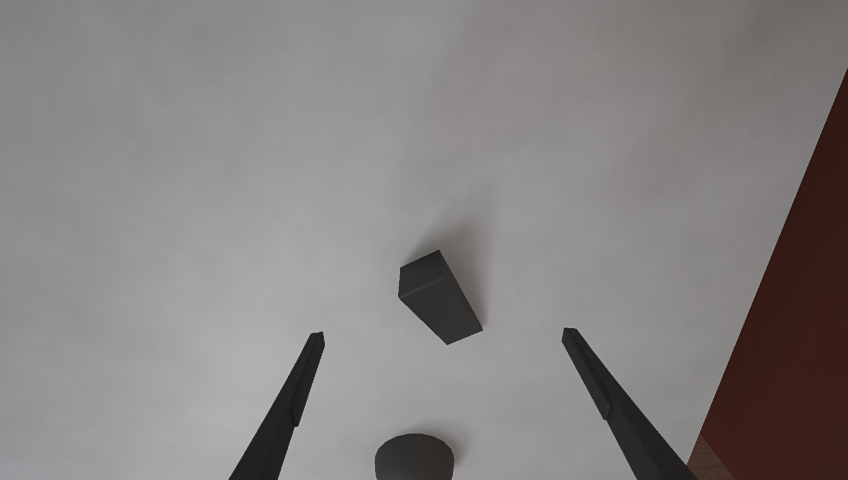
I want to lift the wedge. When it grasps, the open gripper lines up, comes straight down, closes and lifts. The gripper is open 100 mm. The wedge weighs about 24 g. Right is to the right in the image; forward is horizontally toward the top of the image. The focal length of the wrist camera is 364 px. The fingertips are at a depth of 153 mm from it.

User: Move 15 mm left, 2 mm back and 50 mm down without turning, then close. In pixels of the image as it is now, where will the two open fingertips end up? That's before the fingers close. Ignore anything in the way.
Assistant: [317, 280] and [501, 277]

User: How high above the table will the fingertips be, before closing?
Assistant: 15 mm

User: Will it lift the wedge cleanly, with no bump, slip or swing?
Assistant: No

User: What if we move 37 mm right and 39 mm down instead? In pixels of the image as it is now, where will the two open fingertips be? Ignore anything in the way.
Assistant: [414, 286] and [606, 283]

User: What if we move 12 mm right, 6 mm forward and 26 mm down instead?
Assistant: [360, 291] and [569, 287]
